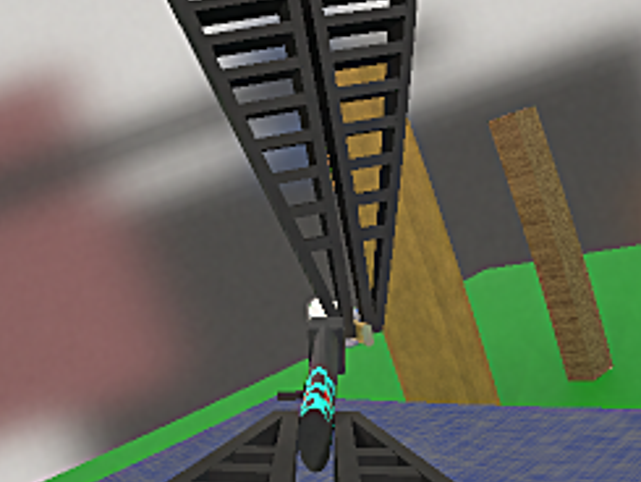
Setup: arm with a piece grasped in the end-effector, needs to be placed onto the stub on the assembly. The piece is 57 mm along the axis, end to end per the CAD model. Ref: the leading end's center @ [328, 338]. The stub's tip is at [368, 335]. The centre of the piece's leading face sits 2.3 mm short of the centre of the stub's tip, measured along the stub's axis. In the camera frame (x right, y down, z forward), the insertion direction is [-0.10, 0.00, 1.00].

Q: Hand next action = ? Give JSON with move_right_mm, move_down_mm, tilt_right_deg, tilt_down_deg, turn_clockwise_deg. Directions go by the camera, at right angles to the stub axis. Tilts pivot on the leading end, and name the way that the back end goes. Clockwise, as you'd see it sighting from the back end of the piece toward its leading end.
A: {"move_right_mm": 10.2, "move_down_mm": -0.5, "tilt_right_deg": 11, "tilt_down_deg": -12, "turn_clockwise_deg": -8}
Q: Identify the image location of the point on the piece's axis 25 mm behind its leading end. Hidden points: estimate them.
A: [323, 375]
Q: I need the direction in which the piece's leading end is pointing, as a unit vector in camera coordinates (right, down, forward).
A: [0.10, -0.21, 0.97]
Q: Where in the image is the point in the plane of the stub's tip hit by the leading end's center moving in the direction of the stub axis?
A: [326, 338]
